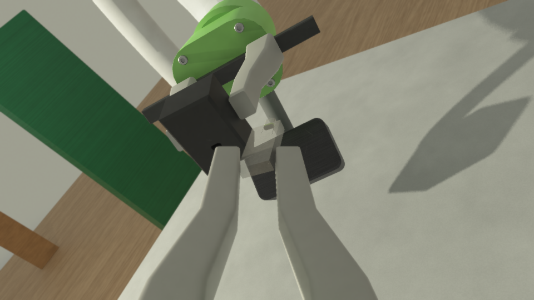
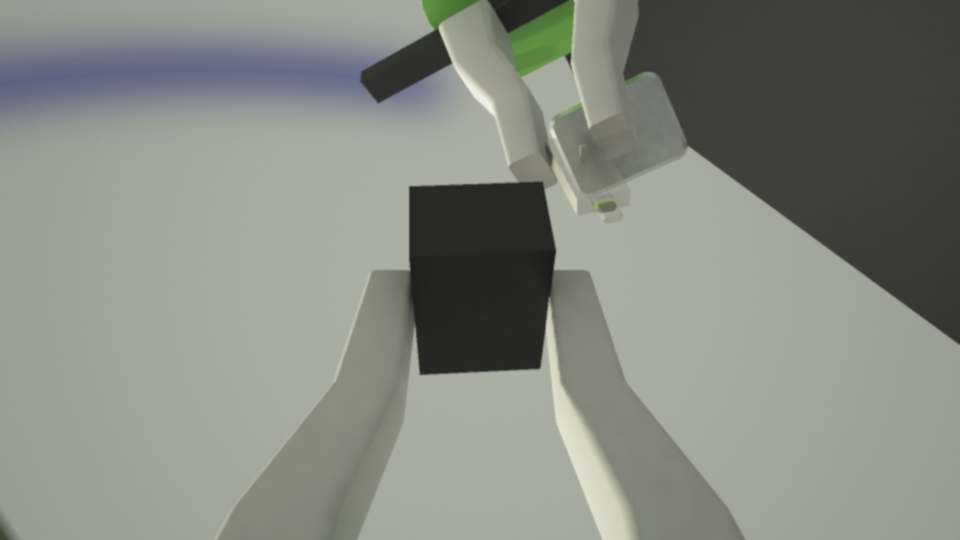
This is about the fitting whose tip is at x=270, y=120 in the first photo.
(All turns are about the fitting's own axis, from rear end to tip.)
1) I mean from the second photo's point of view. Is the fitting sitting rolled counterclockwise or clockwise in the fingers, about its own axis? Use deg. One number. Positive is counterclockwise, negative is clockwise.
-25
